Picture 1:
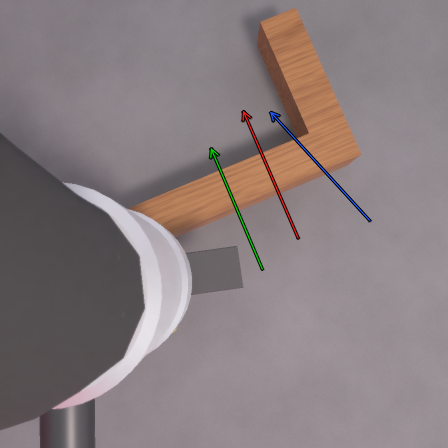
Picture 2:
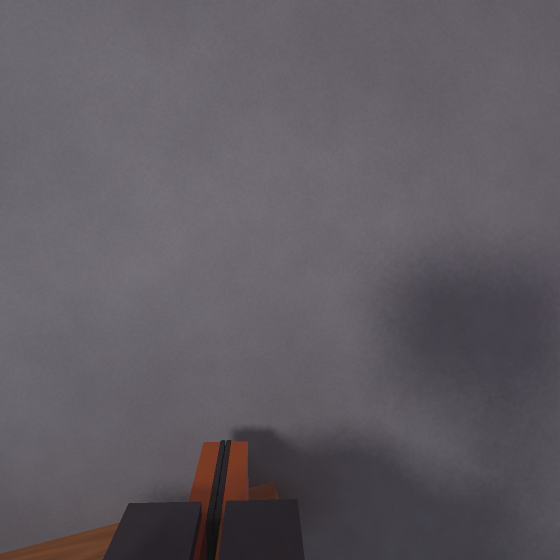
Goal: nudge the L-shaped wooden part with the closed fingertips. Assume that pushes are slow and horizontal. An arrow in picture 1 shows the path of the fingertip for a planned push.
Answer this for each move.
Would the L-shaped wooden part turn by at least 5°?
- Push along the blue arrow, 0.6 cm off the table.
Yes.
